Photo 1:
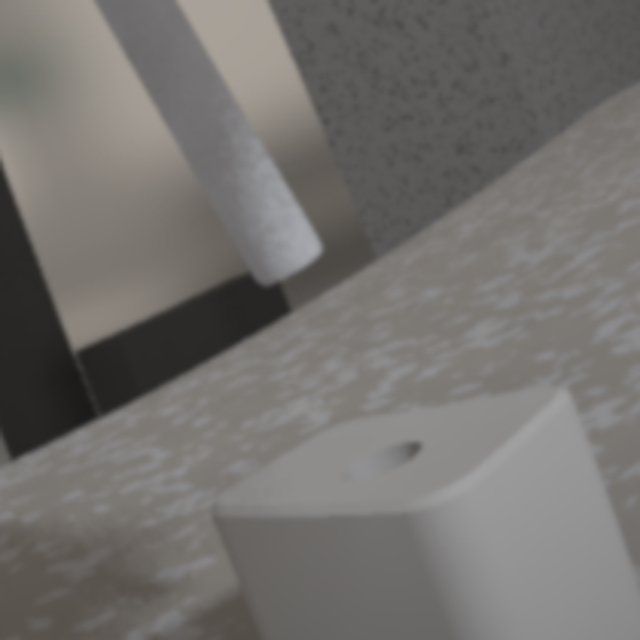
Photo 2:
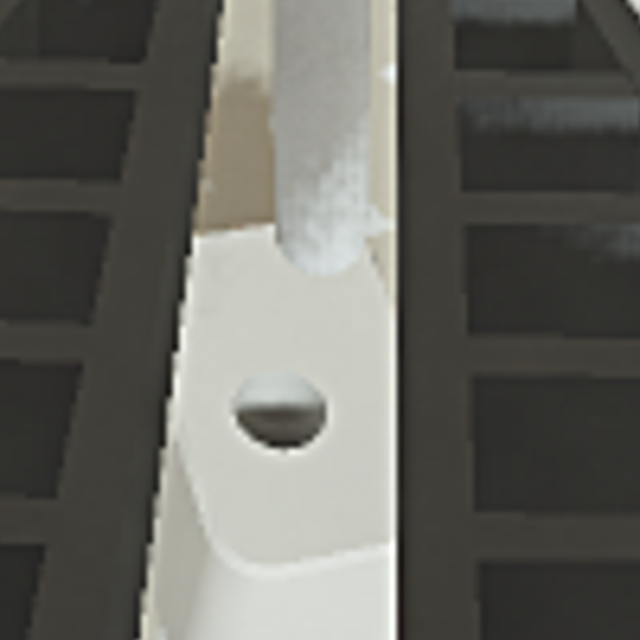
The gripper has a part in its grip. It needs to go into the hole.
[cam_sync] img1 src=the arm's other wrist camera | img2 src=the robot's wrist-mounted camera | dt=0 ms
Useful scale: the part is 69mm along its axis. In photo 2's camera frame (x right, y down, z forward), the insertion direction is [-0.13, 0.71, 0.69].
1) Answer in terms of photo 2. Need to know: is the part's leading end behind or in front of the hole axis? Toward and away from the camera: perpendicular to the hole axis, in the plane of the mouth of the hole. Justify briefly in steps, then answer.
Photo 2: tip at (320, 242), hole at (280, 409)
Photo 1: tip at (292, 268), hole at (382, 461)
Let g be the gap along the axis, d the offset away from photo 2's camera, and s the offset to the right in photo 2
s ≈ -0.5 mm
In photo 2 it looks 16.4 mm out along the axis: 0.53 g + 0.85 d = 16.4
In photo 1 it looks 25.1 mm out along the axis: 0.96 g + 0.28 d + 0.06 s = 25.1
Solving: g = 25.1 mm, d = 3.6 mm
Final answer: behind

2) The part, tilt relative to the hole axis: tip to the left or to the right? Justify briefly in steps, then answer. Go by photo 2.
Tip at (320, 242)
30 mm back along its center line: (321, 38)
If it were straight, that would be at (374, 41)
The difference has a component of 51.9 px to the left
At about 11.7 px/mm, that's 51.9 / 11.7 = 4.4 mm
Its top leans asin(4.4 / 30) = 8° that way, so its tip points to the right
Final answer: right
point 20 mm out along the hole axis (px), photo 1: (320, 307)
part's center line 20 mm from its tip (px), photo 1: (206, 122)
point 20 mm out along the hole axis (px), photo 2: (309, 303)
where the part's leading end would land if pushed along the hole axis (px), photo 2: (283, 379)
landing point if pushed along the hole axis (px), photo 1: (369, 457)
